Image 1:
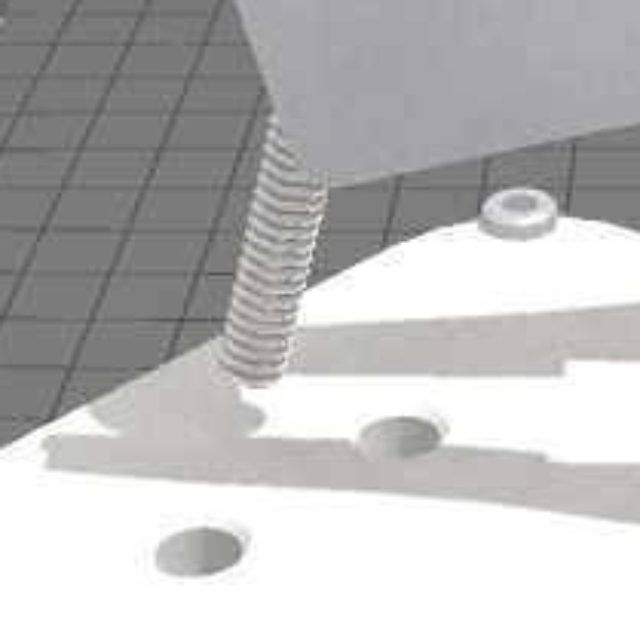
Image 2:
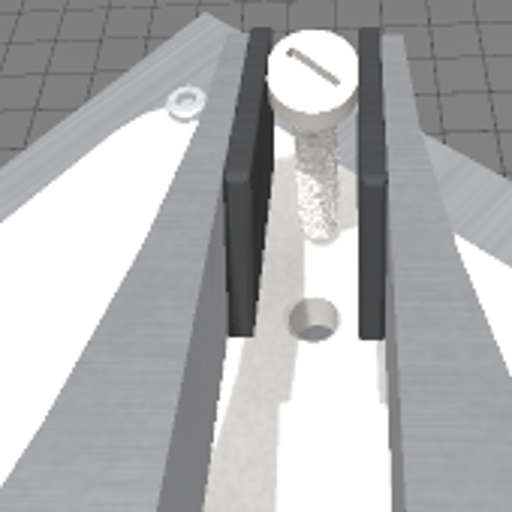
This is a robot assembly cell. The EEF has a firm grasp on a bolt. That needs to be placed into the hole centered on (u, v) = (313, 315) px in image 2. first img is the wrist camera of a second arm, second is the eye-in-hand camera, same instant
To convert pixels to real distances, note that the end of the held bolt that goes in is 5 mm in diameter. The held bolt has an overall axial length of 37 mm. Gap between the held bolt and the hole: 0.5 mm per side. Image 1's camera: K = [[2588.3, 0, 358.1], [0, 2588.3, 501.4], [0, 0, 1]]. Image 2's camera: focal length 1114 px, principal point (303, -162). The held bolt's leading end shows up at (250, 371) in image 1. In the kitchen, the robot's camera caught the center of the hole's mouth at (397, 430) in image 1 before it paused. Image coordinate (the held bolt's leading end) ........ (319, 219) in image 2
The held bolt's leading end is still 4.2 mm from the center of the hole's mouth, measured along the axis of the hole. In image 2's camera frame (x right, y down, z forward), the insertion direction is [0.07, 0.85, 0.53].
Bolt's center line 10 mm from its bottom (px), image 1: (277, 249)
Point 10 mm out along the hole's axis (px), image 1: (389, 308)
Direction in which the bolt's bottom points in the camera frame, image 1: [-0.21, 0.81, 0.55]
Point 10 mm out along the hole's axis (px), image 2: (308, 261)
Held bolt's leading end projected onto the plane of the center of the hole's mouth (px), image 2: (321, 241)
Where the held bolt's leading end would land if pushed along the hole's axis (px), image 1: (255, 421)

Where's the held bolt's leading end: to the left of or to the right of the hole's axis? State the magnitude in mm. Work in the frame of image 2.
1.8 mm right

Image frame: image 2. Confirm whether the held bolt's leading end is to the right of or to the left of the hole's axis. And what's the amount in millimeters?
1.8 mm right

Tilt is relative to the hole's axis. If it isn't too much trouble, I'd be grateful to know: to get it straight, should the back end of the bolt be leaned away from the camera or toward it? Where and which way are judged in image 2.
Away

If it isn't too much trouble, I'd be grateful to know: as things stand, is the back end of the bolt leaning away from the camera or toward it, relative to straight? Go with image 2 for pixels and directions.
Toward

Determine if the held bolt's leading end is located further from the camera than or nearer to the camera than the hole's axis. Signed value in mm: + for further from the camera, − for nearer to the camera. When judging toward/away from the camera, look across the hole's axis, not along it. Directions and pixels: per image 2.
10.3

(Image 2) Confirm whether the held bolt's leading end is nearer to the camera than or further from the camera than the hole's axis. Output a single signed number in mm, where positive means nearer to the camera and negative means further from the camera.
-10.3

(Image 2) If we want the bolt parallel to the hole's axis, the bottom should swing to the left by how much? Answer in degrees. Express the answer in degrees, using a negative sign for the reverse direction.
-1

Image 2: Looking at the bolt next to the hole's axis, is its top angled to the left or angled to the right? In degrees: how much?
1 deg right
